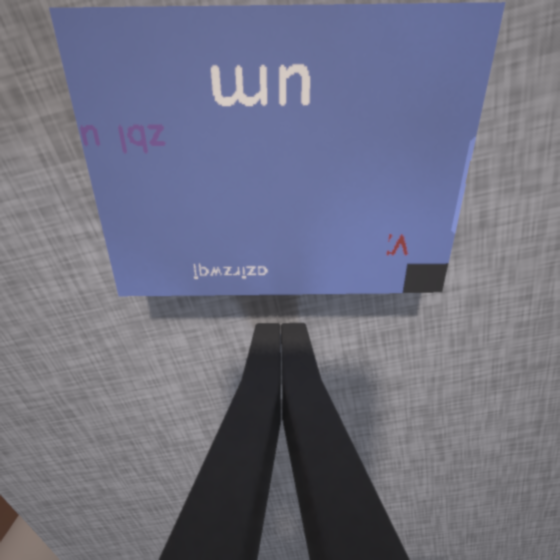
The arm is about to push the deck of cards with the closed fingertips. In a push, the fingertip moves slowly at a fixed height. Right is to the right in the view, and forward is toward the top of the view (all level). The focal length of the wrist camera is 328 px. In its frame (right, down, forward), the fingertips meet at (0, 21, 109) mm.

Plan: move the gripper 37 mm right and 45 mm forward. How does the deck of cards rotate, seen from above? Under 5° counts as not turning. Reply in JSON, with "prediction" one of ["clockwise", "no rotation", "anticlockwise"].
{"prediction": "anticlockwise"}
